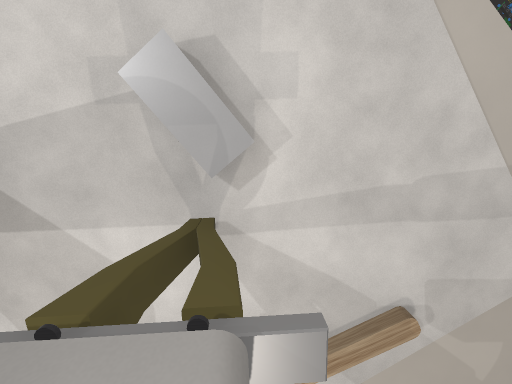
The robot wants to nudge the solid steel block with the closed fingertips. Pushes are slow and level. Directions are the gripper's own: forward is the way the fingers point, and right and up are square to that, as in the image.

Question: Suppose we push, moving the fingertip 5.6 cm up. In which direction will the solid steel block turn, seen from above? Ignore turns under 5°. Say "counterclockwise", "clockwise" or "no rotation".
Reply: counterclockwise

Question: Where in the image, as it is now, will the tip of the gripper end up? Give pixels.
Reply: [194, 140]

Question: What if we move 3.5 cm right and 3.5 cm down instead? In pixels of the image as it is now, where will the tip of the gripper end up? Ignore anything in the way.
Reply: [260, 276]

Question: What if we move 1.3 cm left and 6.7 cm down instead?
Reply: [193, 322]

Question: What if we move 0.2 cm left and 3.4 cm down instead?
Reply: [204, 279]

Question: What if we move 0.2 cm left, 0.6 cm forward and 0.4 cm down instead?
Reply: [202, 232]
